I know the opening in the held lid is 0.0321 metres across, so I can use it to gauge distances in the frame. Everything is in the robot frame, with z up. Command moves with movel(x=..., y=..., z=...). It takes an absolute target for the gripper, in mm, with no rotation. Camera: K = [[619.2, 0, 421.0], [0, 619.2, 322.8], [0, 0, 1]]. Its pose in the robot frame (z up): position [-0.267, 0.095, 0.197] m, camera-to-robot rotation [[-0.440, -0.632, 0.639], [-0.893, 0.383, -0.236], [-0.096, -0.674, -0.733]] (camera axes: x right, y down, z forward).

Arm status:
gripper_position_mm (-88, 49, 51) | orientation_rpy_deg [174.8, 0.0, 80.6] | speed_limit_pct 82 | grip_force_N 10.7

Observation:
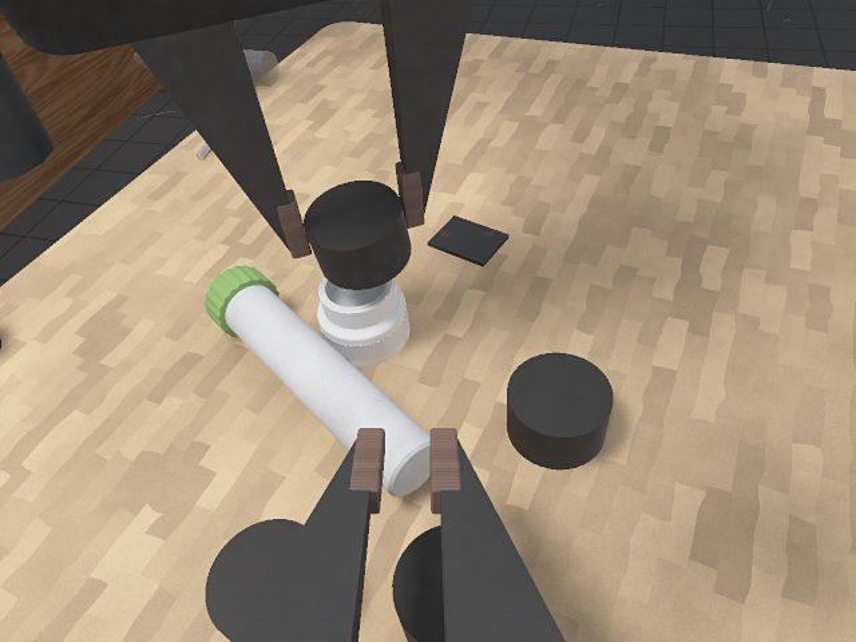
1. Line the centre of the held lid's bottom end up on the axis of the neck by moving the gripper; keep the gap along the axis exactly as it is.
movel(x=-86, y=55, z=51)
